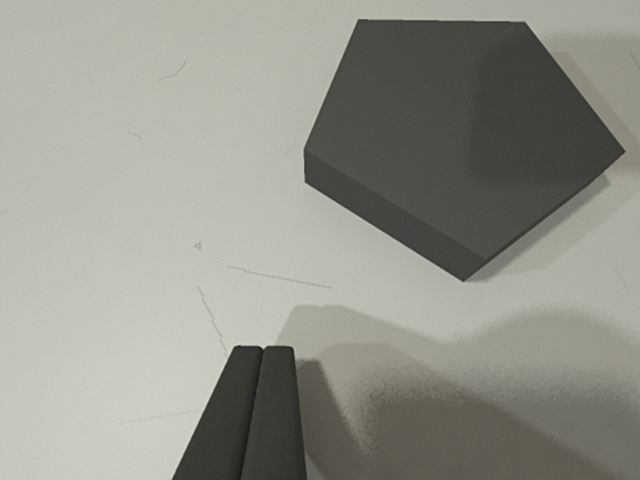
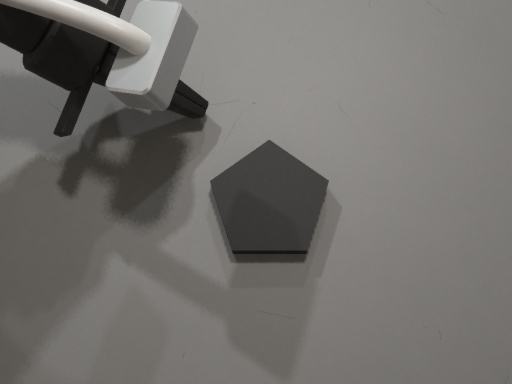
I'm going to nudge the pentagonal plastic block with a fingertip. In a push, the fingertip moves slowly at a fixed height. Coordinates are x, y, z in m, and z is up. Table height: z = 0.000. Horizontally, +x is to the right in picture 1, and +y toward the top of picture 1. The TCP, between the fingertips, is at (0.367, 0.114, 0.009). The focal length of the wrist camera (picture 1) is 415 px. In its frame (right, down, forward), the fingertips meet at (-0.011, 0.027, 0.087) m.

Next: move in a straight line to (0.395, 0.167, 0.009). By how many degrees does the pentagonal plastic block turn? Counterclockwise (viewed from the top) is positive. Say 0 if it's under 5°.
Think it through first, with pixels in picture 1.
The push goes from (265, 369) to (380, 163).
In picture 1, it goes mostly up.
The center of mass is at (449, 128).
The push's line passes left of the center of mass.
Pushing up, left of the center of mass, turns it clockwise.
Answer: -7
